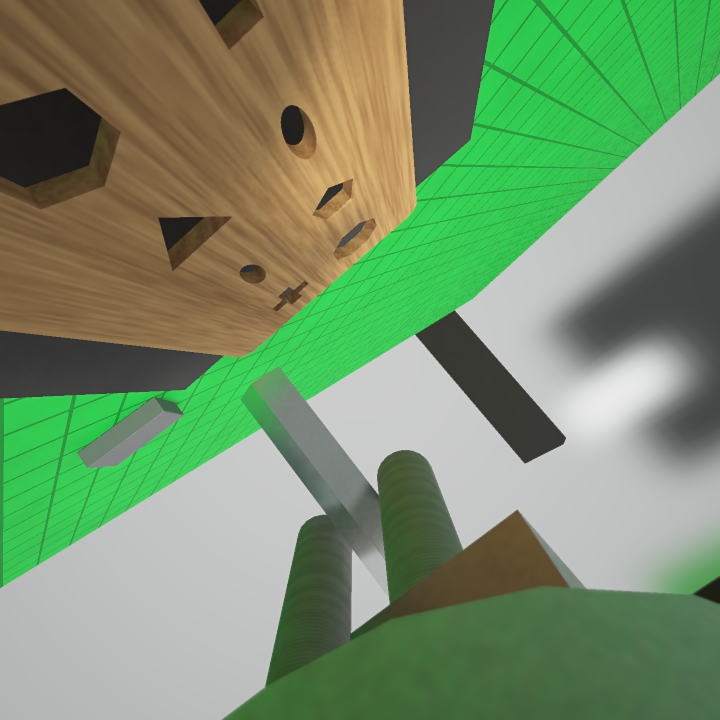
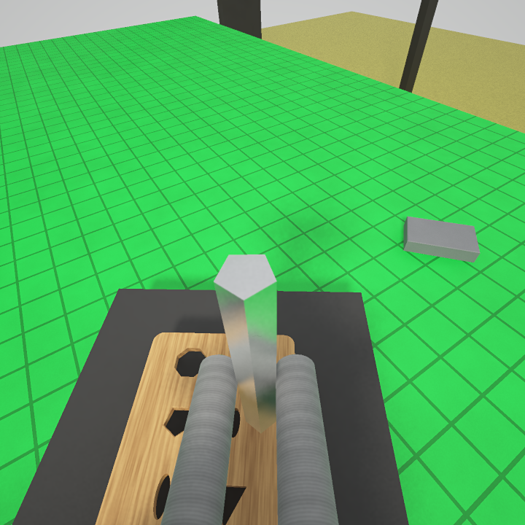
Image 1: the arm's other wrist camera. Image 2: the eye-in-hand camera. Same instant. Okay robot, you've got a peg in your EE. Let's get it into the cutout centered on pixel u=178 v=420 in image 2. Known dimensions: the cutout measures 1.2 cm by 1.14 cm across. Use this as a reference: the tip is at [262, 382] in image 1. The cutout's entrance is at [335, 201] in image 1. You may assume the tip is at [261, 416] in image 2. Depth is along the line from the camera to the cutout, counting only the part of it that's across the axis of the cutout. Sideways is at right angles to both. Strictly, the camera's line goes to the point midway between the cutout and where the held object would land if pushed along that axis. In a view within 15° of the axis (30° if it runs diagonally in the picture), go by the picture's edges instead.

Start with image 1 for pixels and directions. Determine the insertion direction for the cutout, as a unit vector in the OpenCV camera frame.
[-0.63, -0.77, 0.13]
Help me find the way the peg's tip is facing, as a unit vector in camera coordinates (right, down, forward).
[-0.62, -0.77, 0.13]
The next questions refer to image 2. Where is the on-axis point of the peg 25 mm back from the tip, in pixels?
[258, 390]
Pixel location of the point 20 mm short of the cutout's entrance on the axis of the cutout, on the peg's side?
[165, 403]
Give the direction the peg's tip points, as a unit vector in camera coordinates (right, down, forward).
[0.03, 0.68, 0.74]
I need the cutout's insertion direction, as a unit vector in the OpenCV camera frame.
[0.04, 0.68, 0.73]
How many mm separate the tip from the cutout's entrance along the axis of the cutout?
21.3 mm
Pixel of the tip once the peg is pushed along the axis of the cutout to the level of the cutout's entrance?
[263, 432]
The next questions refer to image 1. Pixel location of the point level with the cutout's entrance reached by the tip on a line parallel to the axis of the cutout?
[205, 308]
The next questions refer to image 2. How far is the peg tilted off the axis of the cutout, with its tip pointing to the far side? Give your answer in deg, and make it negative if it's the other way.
+0.3
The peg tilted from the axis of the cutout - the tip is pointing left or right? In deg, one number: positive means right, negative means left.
-0.2
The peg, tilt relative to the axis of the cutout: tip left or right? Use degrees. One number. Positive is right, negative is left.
-0.2
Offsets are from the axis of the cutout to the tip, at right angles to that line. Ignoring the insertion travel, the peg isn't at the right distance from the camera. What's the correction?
Move it farther from the camera.
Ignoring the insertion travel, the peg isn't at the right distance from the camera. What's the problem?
It's too close to the camera.
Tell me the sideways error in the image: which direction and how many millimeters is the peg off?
Right, 29.0 mm
